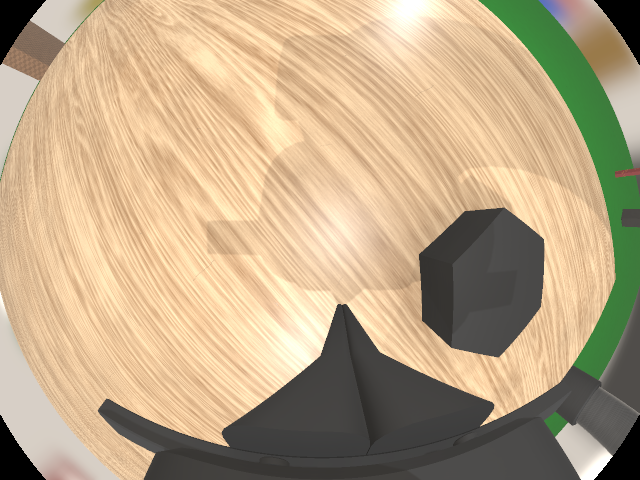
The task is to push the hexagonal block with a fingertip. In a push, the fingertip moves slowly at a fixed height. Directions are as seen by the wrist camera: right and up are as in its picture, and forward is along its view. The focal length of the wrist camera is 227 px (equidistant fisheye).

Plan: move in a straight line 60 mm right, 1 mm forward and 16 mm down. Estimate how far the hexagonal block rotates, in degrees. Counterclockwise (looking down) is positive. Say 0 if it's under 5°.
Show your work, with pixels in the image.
The push goes from (341, 309) to (453, 329).
In the image, it goes mostly right.
The center of mass is at (486, 282). Projected to the push's height, it's at (475, 279).
The push's line passes below the center of mass.
Pushing right, below the center of mass, turns it counterclockwise.
Answer: 28

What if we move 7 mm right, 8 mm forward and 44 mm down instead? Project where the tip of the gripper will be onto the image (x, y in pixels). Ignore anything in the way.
(351, 379)

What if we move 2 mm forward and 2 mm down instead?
(341, 312)
